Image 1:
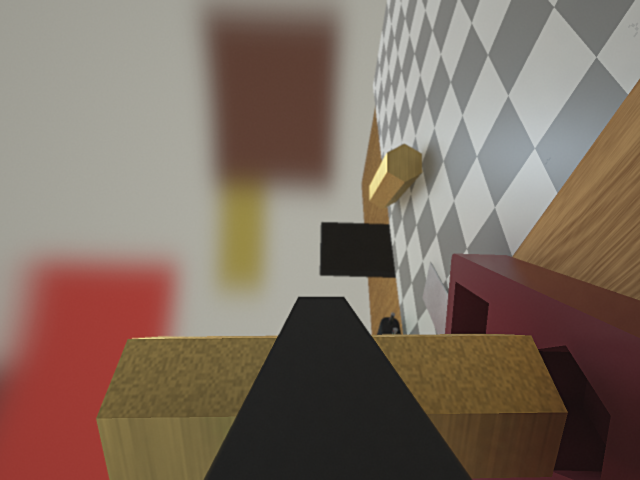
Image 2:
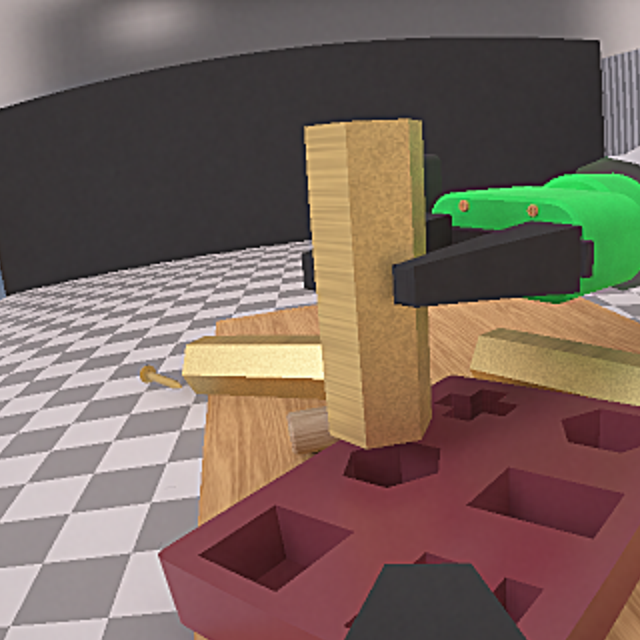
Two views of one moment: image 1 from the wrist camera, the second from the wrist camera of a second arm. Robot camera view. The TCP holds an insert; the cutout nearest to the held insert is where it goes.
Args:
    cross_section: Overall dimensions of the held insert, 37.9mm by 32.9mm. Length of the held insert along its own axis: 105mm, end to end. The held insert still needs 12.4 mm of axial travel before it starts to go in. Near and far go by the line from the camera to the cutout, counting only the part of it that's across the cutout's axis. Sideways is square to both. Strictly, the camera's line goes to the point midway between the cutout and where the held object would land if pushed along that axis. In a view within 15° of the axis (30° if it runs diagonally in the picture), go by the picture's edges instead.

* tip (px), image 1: (519, 395)
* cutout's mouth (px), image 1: (556, 409)
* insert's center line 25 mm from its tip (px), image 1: (430, 396)
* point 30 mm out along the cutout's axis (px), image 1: (452, 406)
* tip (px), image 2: (381, 426)
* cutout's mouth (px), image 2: (392, 461)
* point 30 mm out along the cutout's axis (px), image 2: (385, 383)
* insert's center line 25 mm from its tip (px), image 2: (377, 359)
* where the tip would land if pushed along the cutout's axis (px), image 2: (384, 457)
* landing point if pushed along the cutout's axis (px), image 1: (563, 396)
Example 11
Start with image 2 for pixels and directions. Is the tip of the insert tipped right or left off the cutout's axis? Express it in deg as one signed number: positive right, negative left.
-2
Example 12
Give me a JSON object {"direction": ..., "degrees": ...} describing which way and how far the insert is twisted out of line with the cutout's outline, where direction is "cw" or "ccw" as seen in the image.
{"direction": "cw", "degrees": 8}
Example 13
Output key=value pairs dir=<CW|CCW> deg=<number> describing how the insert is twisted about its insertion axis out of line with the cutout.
dir=CW deg=8
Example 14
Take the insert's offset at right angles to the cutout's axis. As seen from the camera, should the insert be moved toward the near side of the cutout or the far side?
near
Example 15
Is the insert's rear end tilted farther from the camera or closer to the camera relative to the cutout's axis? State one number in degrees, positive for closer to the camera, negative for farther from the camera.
1
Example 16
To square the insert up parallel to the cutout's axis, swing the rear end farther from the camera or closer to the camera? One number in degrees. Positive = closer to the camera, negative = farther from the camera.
-1
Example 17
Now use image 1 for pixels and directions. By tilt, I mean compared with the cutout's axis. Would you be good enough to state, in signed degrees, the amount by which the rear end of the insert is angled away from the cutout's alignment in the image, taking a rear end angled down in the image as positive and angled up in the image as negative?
+2°
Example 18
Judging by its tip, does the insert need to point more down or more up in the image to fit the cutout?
down
